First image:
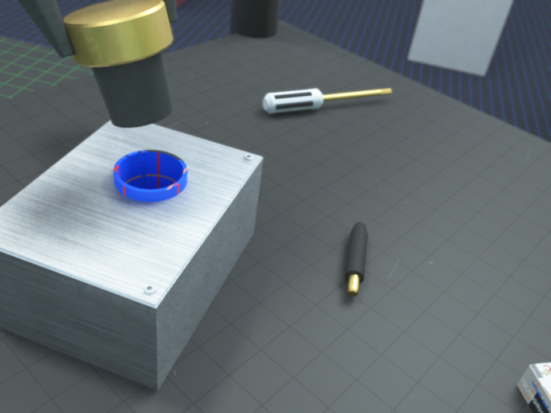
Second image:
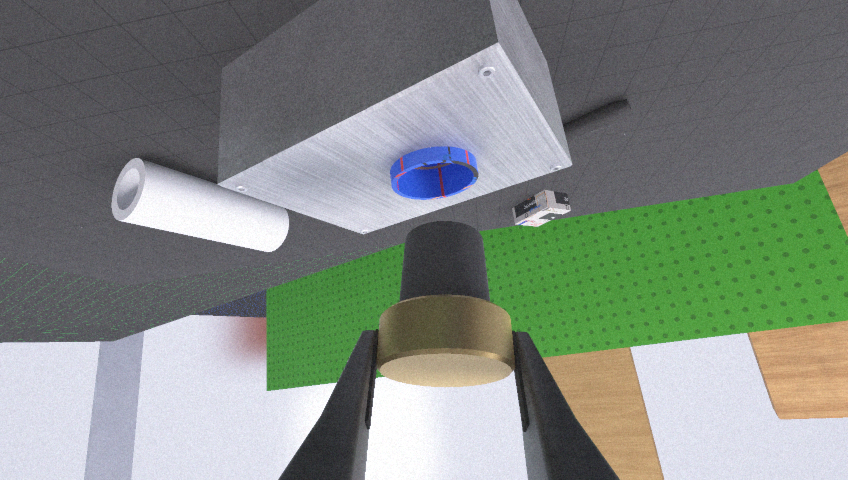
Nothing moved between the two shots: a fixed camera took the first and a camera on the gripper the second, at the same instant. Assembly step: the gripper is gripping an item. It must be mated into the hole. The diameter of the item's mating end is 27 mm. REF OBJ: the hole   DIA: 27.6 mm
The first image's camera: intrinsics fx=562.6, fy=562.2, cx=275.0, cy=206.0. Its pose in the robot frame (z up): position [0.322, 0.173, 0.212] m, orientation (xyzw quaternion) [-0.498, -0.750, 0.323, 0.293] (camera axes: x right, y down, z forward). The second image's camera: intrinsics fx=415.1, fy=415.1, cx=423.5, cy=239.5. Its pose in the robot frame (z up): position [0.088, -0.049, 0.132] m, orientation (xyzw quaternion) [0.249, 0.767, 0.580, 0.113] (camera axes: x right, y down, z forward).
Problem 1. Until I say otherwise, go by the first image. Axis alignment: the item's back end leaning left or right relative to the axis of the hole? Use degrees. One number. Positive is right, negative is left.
-13
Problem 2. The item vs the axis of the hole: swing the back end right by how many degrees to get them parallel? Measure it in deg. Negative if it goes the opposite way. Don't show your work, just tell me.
+13
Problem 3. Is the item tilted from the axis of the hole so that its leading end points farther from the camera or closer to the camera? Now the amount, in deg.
closer, 9°
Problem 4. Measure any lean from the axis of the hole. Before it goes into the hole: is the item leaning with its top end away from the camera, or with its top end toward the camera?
away
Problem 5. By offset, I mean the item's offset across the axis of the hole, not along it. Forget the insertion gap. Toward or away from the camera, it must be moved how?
Toward the camera
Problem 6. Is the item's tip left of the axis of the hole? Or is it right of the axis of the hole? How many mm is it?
left, 2.7 mm
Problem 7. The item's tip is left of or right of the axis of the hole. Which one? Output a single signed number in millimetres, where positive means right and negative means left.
-2.7
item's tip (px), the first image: [142, 114]
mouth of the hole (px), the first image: [150, 169]
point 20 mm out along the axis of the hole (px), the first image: [149, 129]
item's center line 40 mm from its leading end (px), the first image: [114, 14]
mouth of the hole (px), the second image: [435, 181]
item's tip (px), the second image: [443, 242]
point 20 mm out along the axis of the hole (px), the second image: [442, 234]
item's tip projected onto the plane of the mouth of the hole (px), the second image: [434, 175]
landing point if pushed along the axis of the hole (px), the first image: [144, 163]
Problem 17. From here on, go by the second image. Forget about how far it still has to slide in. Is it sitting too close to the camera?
Yes
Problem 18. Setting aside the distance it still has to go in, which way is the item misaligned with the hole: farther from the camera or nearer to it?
Nearer
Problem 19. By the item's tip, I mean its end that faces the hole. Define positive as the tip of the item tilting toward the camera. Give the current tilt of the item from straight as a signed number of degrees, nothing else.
-15
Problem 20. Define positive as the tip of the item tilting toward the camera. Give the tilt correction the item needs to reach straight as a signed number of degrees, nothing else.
15
